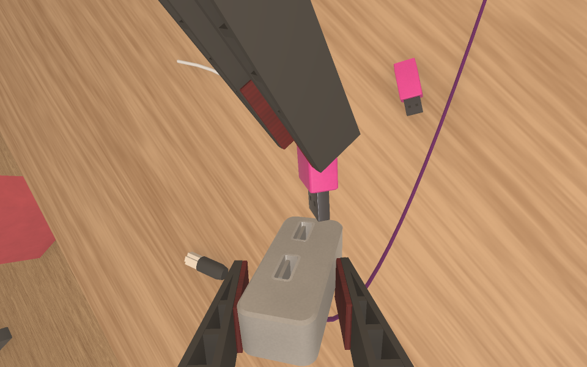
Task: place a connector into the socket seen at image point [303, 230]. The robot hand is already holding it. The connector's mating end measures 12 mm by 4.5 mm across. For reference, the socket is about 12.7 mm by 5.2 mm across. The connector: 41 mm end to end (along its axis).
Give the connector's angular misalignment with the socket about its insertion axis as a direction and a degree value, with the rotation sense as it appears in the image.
anticlockwise 29 deg

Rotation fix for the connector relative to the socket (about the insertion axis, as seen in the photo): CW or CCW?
CW

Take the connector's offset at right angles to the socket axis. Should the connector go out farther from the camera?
Yes

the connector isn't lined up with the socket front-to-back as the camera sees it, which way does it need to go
back, away from the camera

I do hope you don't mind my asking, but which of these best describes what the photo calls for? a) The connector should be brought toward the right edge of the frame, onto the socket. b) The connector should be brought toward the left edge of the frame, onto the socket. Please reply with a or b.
b

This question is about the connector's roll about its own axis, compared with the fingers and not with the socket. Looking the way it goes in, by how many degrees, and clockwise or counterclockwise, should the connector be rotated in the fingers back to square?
It should be rotated 17° counterclockwise back to square.

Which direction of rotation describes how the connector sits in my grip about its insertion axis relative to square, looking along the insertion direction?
Clockwise

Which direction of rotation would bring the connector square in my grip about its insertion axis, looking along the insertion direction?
Counterclockwise
